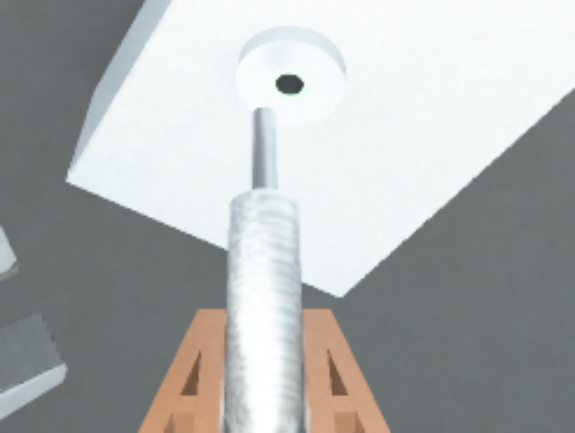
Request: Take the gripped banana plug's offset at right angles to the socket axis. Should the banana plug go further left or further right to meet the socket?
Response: right
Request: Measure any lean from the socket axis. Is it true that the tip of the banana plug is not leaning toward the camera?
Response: No
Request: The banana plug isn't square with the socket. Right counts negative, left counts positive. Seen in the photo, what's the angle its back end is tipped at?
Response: -6°
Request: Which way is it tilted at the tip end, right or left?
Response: left
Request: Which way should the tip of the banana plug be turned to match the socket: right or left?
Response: Right
